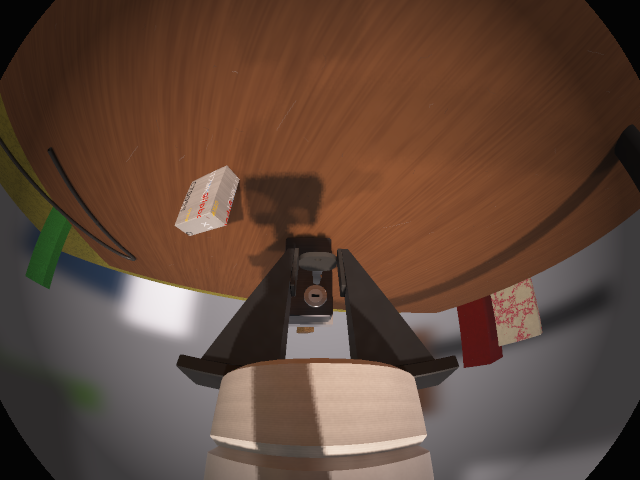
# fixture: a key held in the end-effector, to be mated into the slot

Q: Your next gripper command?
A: Move the key 1 mm to the left and 4 mm toward the viewer. Then slide it straight in.
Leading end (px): (317, 283)
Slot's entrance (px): (315, 295)
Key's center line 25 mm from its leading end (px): (317, 272)
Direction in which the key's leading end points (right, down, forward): [-0.02, 0.49, 0.87]

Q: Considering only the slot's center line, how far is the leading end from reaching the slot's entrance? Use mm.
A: Unclear from nearly end-on: probably 18 to 40 mm. A look from the side would help.
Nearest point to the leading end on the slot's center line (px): (315, 287)
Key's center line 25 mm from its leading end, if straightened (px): (317, 272)
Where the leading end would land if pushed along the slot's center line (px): (317, 291)
